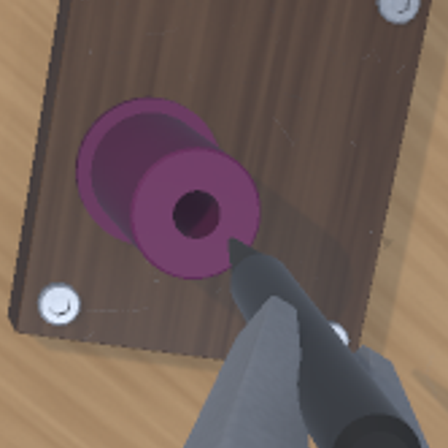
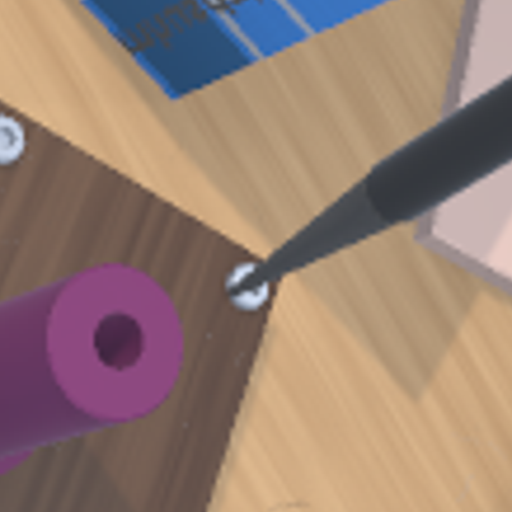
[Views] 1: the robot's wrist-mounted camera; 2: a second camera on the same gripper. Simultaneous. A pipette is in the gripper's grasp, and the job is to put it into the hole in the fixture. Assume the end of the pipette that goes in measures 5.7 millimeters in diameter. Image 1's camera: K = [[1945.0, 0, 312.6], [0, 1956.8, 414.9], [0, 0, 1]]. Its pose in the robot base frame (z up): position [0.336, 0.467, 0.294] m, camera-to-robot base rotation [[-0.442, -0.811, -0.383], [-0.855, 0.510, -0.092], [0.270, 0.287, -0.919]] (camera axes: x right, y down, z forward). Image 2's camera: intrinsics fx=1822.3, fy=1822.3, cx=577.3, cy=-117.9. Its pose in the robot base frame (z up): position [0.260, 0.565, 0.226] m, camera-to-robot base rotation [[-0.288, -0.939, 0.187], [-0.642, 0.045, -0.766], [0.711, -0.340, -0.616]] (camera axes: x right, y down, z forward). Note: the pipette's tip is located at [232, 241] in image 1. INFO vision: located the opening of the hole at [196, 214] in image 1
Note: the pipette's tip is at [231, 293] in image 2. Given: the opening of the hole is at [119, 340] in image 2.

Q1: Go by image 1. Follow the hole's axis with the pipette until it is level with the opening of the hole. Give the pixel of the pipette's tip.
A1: [194, 208]
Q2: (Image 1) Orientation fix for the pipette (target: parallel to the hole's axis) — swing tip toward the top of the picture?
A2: Yes
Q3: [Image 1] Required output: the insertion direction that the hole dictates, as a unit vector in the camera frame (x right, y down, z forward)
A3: [-0.27, -0.29, 0.92]
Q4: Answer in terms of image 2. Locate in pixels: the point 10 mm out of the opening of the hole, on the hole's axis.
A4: [169, 324]
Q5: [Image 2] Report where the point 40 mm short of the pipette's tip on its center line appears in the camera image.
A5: [442, 161]
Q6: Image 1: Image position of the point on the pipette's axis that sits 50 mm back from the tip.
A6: [280, 314]
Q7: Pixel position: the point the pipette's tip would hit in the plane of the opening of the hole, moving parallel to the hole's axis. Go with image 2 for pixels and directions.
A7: [118, 332]
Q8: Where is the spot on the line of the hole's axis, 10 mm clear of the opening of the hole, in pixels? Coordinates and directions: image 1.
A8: [213, 229]
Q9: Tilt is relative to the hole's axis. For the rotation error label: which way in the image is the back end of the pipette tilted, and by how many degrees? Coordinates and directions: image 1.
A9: Left, 8°
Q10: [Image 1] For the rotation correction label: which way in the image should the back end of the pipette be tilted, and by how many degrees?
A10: Right, 8°
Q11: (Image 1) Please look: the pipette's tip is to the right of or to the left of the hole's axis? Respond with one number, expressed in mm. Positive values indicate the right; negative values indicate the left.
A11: -0.3
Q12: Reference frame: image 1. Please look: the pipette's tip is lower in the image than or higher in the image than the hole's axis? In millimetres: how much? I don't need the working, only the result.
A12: Higher, 0.9 mm
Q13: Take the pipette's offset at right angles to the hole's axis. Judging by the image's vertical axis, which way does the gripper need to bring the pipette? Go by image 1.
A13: Down
